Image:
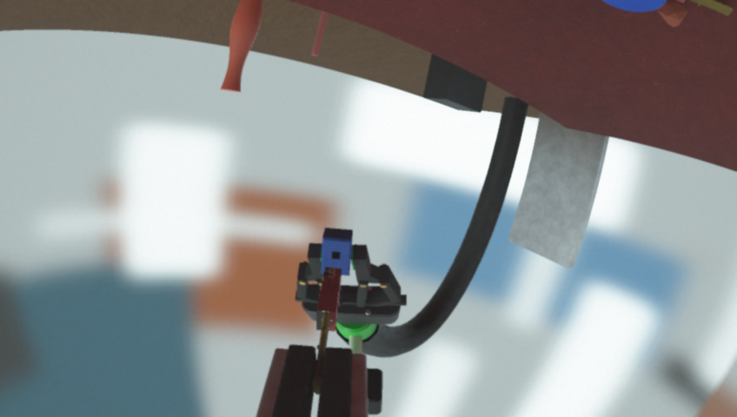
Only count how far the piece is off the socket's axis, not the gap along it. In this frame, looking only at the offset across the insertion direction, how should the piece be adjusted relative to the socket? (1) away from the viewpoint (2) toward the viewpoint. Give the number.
1
